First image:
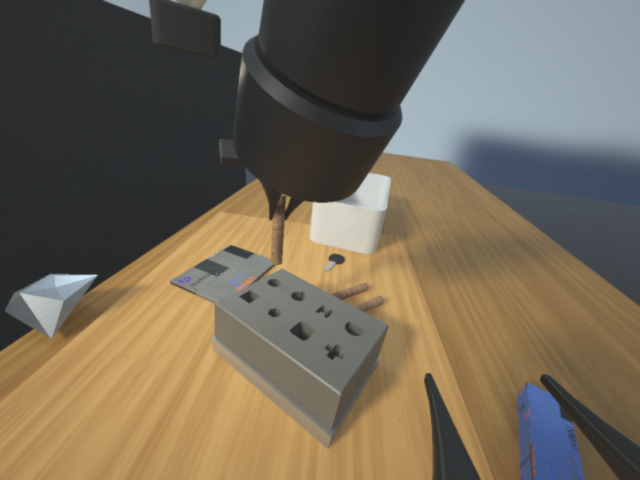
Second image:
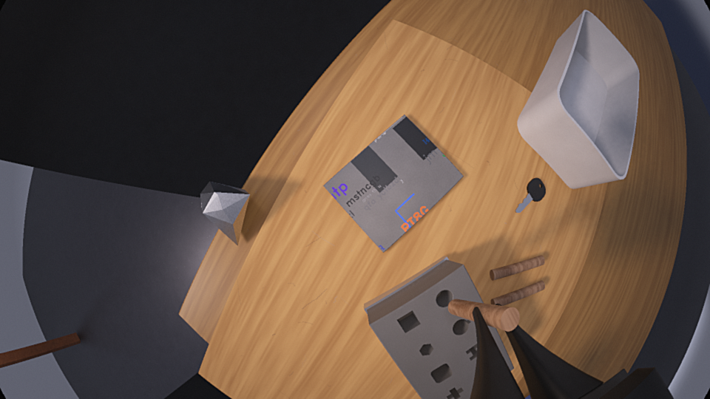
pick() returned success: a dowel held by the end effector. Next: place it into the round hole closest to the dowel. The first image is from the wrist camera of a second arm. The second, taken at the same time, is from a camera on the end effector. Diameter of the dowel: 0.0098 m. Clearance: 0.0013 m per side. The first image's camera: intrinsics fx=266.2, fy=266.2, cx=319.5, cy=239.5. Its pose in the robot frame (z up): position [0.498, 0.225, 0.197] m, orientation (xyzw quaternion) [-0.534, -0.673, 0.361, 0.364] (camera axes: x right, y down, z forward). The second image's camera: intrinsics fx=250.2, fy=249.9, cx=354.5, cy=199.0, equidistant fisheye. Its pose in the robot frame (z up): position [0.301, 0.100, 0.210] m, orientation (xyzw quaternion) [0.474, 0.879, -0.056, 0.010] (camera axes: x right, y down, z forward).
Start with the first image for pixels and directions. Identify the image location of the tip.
[276, 262]
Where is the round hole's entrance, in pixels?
[274, 282]
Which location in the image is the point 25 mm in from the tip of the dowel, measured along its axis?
[277, 234]
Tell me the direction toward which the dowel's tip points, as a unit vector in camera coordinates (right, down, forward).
[-0.09, 0.96, 0.26]
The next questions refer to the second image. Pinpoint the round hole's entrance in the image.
[444, 298]
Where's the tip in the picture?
[455, 306]
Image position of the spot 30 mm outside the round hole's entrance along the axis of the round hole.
[462, 311]
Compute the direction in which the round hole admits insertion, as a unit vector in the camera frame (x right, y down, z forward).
[0.00, 0.13, 0.99]
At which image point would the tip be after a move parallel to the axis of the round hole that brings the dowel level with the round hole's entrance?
[444, 298]
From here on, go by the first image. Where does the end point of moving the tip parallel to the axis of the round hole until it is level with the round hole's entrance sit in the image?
[274, 282]
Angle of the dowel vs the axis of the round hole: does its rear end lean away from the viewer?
yes
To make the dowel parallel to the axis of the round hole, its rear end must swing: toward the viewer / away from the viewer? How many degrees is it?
toward, 10°
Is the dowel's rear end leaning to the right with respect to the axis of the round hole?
no
